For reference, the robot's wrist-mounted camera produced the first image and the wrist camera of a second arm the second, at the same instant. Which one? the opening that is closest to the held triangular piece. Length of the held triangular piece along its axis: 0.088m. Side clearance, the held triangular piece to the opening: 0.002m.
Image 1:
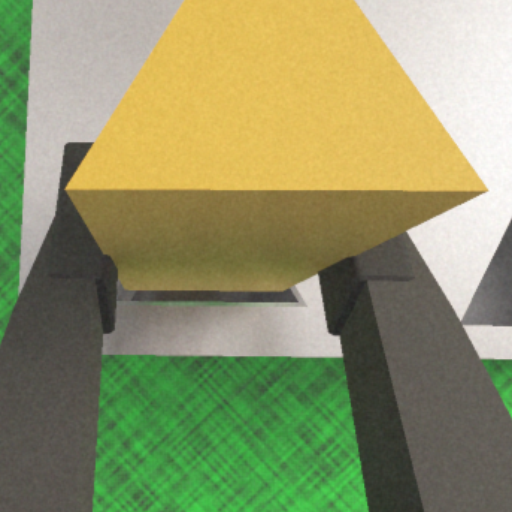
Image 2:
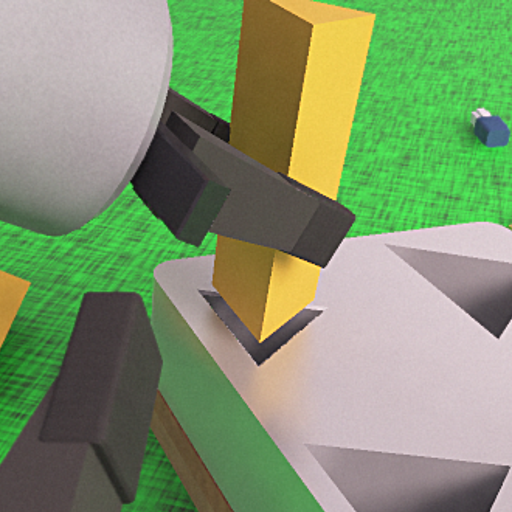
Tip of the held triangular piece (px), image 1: (203, 245)
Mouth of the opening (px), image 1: (206, 248)
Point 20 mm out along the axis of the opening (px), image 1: (214, 234)
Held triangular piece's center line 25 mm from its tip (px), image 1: (212, 223)
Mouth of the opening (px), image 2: (262, 319)
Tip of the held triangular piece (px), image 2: (262, 307)
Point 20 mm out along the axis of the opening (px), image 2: (270, 264)
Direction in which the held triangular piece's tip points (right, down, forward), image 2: [-0.19, 0.79, 0.59]
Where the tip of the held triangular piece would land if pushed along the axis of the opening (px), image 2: (260, 317)
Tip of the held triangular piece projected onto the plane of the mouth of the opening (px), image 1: (202, 248)
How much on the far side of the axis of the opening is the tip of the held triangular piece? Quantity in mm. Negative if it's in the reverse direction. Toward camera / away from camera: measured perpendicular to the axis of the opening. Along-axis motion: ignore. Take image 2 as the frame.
1.0
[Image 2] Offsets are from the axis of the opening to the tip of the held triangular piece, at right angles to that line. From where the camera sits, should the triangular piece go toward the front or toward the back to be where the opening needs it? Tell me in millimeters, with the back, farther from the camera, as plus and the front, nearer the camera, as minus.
-1.0 mm
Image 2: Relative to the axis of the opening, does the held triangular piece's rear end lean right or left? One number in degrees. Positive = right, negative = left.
0.8
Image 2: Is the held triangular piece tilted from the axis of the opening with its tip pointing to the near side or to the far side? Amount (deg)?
0.5° to the near side
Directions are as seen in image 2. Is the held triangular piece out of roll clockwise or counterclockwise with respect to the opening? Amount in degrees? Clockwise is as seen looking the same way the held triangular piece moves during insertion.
0.0°
